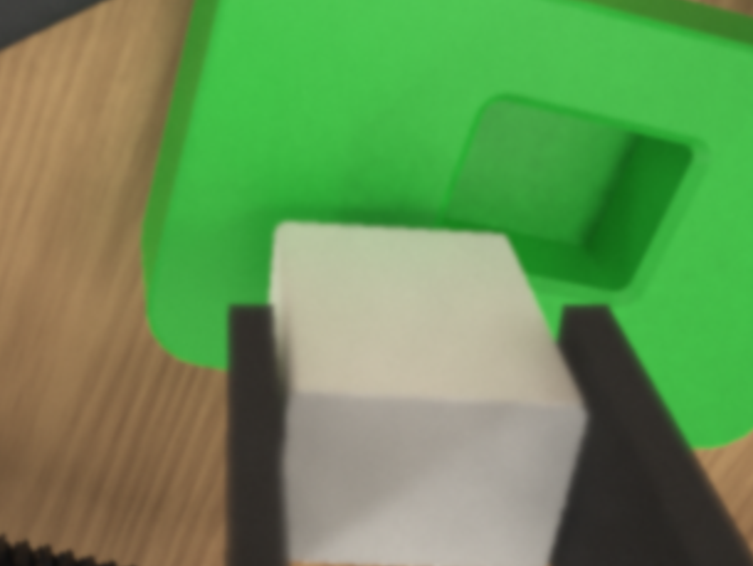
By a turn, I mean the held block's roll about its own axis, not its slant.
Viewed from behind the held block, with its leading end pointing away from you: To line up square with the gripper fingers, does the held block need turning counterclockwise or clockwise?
Counterclockwise
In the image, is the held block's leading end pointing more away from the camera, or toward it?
Away
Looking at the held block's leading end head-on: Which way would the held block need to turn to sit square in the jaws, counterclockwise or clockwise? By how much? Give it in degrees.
Clockwise, 3°
